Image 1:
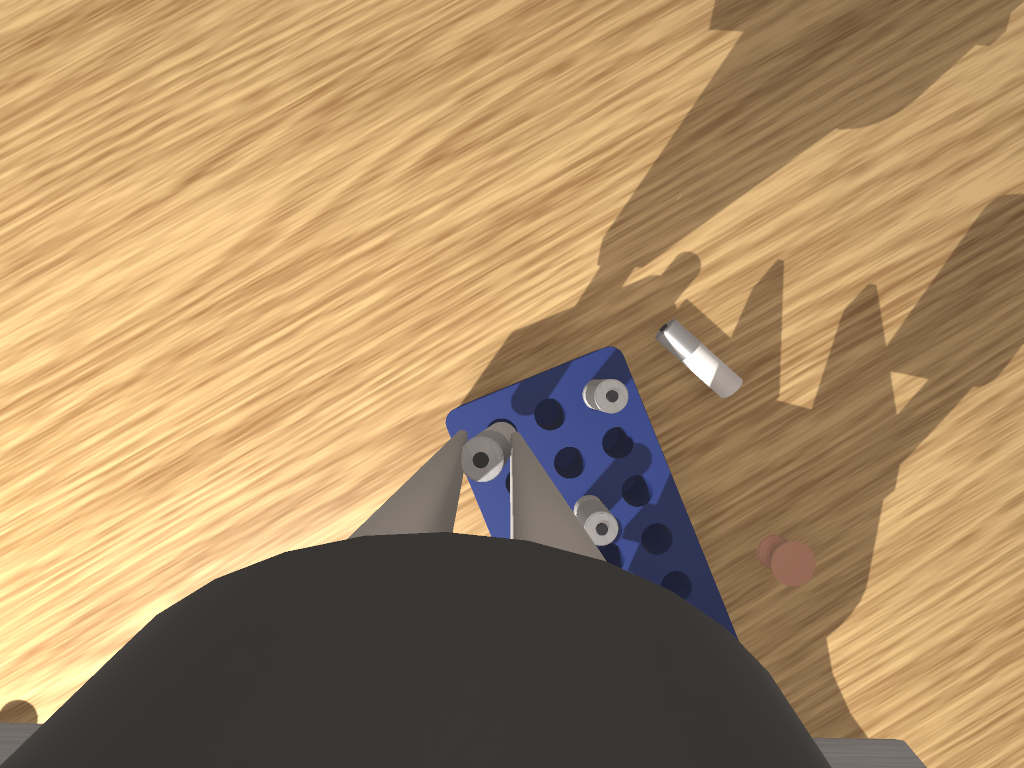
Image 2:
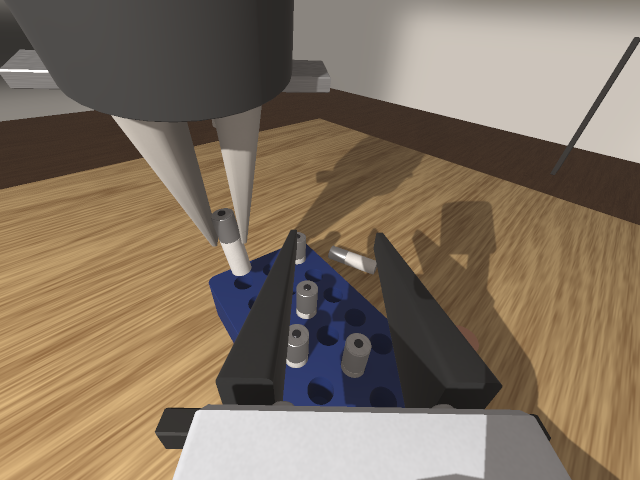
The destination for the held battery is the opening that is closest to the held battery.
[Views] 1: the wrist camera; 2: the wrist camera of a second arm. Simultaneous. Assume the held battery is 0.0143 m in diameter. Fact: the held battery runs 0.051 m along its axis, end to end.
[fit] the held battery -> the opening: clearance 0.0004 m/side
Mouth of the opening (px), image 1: (501, 434)
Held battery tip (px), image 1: (501, 438)
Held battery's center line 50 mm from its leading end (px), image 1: (481, 459)
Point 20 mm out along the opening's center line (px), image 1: (501, 440)
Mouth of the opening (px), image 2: (244, 282)
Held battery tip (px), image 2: (241, 269)
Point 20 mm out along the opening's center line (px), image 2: (240, 263)
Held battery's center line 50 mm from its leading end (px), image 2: (221, 214)
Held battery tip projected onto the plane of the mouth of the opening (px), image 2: (244, 282)
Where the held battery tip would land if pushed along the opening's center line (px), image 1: (501, 434)
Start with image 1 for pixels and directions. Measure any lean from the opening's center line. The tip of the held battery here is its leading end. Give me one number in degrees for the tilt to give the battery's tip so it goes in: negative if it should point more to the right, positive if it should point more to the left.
+7°
